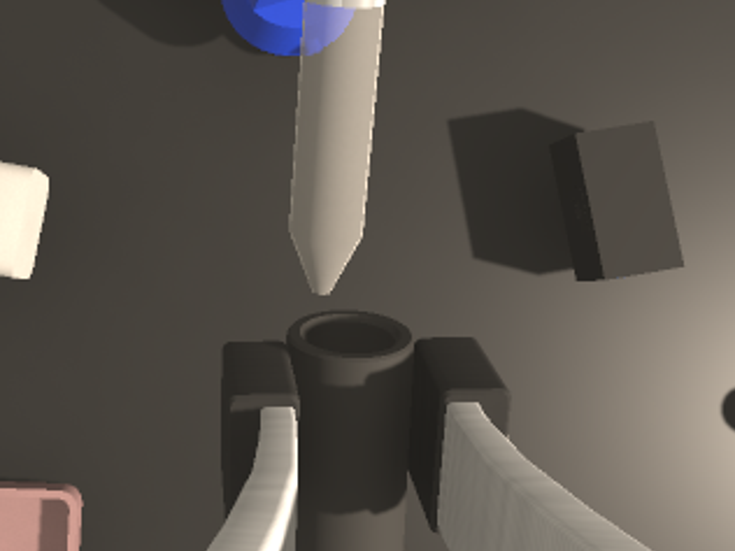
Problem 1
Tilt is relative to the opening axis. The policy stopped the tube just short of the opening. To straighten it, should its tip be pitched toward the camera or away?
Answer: Its tip should be pitched toward the camera.

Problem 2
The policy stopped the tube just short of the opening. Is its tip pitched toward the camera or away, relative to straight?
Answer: Its tip is pitched away from the camera.

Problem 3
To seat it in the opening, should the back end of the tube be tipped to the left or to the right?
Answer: left

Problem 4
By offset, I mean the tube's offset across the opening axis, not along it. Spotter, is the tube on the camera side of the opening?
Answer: Yes

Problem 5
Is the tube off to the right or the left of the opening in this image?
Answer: The left
